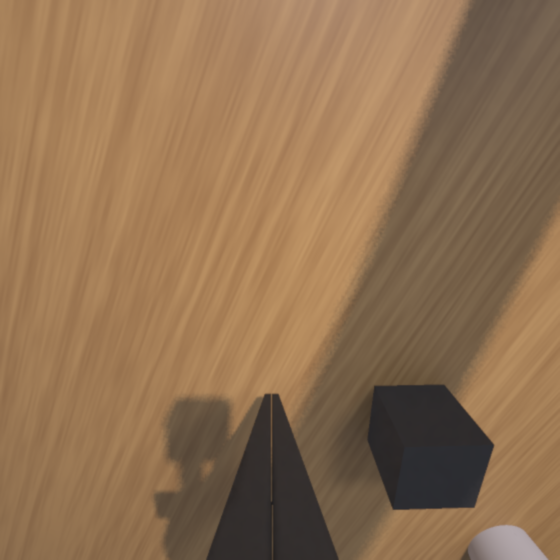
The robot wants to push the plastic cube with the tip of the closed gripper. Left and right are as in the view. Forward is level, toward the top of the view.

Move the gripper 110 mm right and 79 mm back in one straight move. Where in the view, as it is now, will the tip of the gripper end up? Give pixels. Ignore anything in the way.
(441, 493)

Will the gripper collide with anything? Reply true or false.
true

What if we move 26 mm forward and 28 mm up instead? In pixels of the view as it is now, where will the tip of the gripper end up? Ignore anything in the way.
(270, 397)

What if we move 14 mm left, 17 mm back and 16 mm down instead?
(249, 402)
